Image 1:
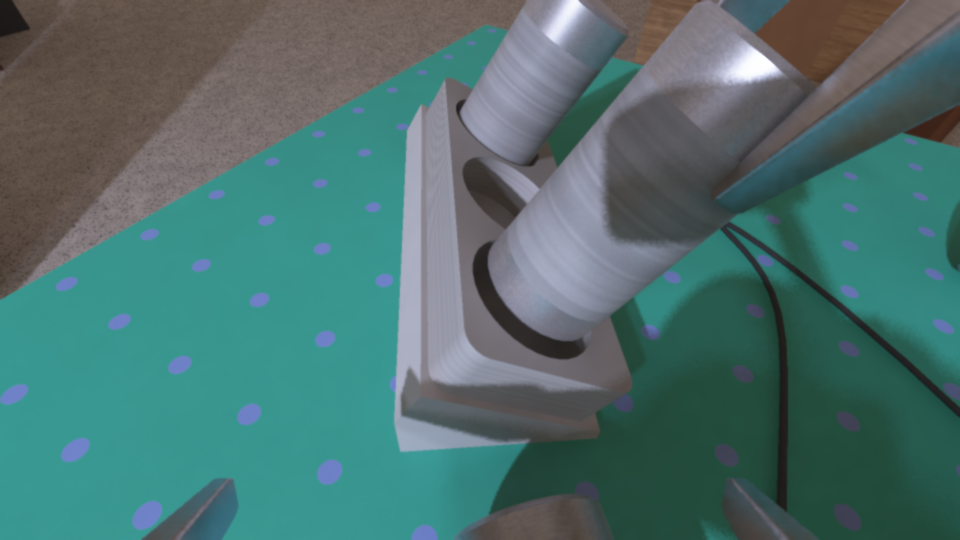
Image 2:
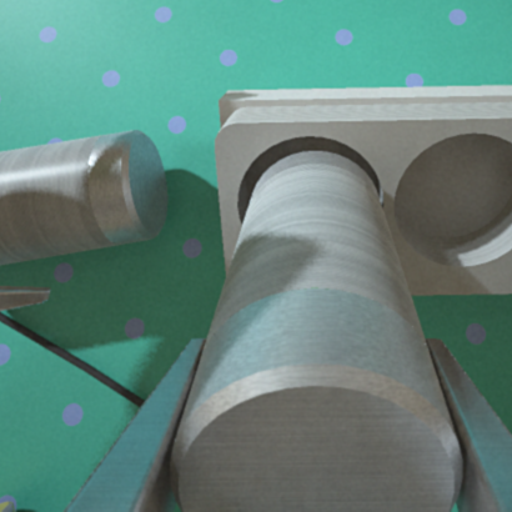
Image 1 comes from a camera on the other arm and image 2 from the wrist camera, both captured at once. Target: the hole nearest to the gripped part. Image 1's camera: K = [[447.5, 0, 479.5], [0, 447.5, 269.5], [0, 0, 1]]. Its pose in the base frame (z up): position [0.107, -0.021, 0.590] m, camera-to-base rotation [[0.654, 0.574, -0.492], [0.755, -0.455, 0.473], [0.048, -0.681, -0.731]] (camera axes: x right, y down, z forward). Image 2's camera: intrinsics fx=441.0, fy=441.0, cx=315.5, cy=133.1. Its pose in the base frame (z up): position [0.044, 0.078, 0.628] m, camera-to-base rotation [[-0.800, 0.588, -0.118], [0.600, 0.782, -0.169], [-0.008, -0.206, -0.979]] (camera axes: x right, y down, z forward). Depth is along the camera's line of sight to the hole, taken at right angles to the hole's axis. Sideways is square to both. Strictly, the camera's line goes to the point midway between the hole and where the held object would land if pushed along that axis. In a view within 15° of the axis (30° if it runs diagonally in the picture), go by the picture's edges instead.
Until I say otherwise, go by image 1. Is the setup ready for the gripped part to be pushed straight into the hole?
Yes. It's lined up and straight, so slide it straight in.
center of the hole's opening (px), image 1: [534, 294]
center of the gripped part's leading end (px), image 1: [538, 289]
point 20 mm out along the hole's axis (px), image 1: [568, 261]
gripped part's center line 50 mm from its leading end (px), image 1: [635, 194]
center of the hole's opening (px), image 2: [310, 205]
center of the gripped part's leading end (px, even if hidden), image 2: [315, 209]
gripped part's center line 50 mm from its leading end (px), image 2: [315, 297]
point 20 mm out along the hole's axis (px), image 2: [309, 233]
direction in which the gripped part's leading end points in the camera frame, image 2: [0.00, -0.30, 0.96]
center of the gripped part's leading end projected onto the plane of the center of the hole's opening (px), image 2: [315, 207]
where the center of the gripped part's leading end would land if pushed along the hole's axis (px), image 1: [535, 291]
